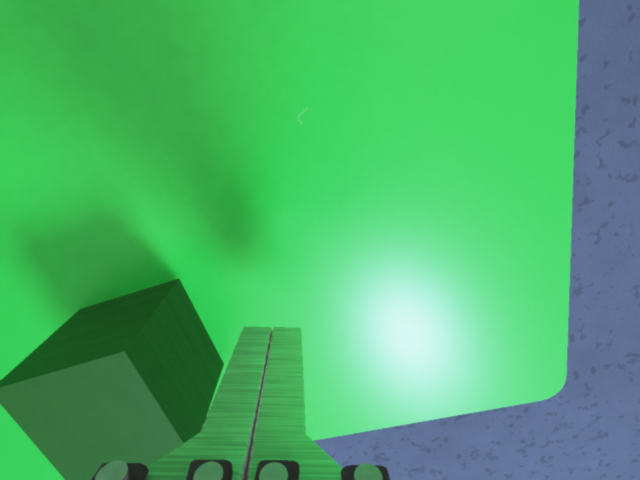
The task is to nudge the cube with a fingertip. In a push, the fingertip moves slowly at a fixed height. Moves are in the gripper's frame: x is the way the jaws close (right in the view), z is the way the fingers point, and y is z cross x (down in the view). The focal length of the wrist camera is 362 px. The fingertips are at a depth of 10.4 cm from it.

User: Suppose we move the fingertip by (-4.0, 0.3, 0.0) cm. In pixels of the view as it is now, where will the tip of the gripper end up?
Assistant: (133, 367)

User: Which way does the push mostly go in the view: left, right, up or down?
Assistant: left

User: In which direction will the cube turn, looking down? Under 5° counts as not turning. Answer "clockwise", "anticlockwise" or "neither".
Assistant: anticlockwise
